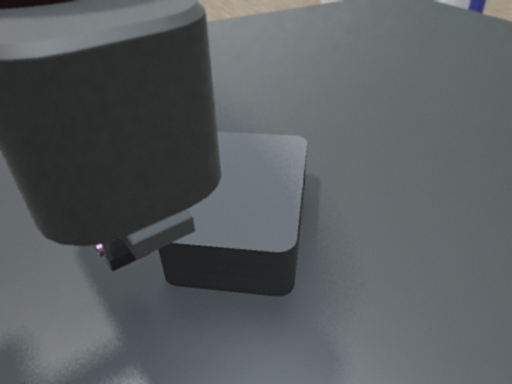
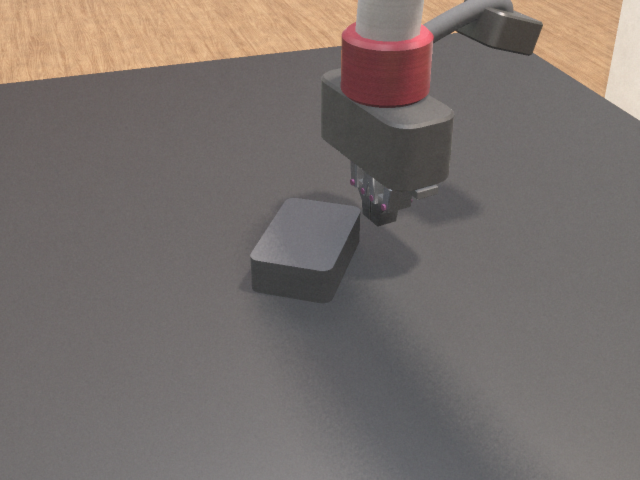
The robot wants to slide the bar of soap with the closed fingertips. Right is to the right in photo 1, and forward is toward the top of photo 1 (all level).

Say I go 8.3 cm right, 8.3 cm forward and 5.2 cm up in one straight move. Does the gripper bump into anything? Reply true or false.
true
